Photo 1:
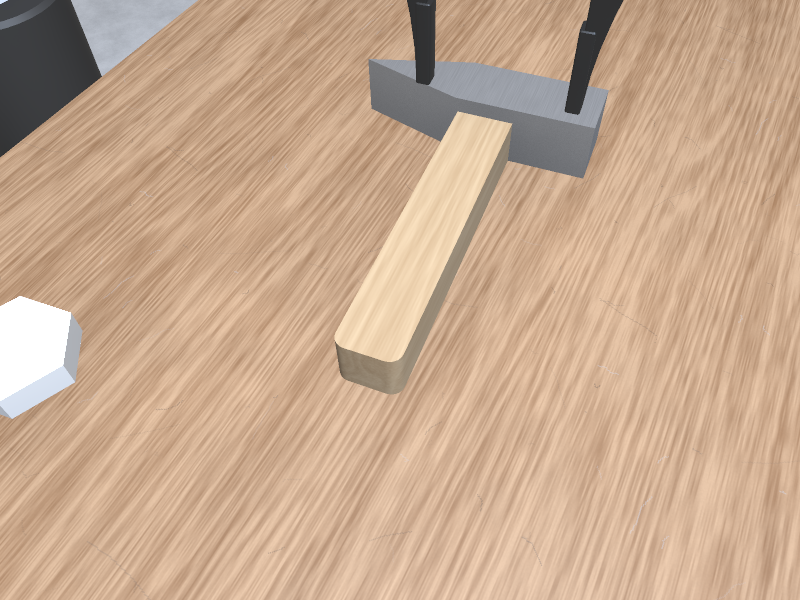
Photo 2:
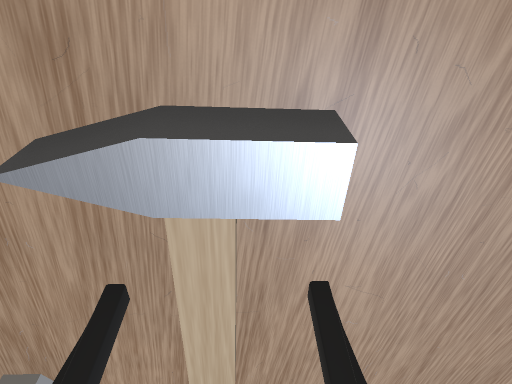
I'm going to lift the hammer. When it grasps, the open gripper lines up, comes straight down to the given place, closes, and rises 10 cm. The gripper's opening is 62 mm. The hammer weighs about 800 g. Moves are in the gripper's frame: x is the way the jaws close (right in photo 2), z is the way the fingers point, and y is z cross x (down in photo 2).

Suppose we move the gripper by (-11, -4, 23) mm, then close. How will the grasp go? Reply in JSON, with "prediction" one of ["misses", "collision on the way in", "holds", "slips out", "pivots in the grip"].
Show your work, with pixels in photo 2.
Open fingertips: (115, 237) and (272, 235)
Their height above the table: 28 mm
Way in: clear.
Between the pads: nothing. They close 4 mm short of it.
Answer: {"prediction": "misses"}

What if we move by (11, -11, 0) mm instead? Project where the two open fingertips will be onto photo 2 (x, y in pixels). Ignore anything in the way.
(156, 269) and (345, 266)

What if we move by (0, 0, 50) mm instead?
(160, 206) and (291, 205)

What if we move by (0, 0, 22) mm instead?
(144, 247) and (299, 245)

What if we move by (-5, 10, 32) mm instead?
(144, 247) and (284, 245)

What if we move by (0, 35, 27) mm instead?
(161, 295) and (291, 293)
